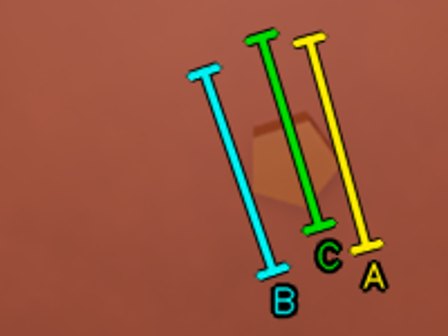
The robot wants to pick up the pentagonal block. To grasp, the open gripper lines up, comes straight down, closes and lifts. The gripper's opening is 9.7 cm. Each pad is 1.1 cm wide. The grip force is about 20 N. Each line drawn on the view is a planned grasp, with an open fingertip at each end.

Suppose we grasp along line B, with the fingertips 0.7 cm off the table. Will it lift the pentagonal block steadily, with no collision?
No.
